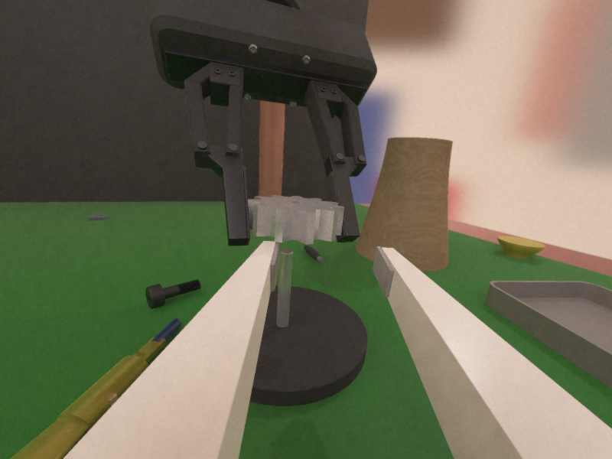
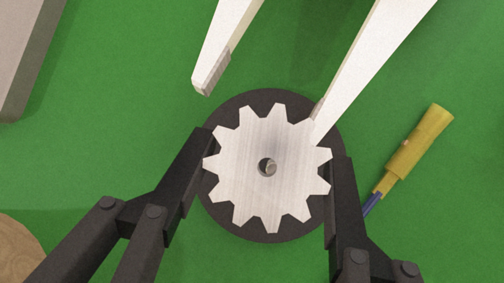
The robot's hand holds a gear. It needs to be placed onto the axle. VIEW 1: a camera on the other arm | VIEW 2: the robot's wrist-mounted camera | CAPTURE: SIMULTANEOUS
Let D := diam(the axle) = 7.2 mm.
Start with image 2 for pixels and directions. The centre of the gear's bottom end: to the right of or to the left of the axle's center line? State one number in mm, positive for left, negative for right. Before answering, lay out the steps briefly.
Leading end at (267,165), axle at (273,169)
Gap along the axis ≈ 13.1 mm
Pushed straight on, it lands at (268,163)
Its miss has a component of 5.3 px left
Scale that way ≈ 2.14 px/mm
Offset = 5.3 / 2.14 = 2.5 mm
=> 2.5
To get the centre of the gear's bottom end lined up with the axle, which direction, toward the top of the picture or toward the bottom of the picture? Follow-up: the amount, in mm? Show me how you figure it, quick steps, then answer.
Leading end at (267,165), axle at (273,169)
Gap along the axis ≈ 13.1 mm
Pushed straight on, it lands at (268,163)
Its miss has a component of 6.4 px toward the top of the picture
Scale that way ≈ 2.13 px/mm
Offset = 6.4 / 2.13 = 3.0 mm
=> 3.0 mm down
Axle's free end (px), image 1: (286,251)
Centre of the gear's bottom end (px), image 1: (294,229)
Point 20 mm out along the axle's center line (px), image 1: (288,215)
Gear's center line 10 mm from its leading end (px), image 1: (295,211)
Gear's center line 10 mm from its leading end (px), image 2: (267,166)
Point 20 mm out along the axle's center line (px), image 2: (273,173)
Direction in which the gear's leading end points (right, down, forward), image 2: [0.07, 0.02, 1.00]
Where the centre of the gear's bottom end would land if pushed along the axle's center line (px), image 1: (293,252)
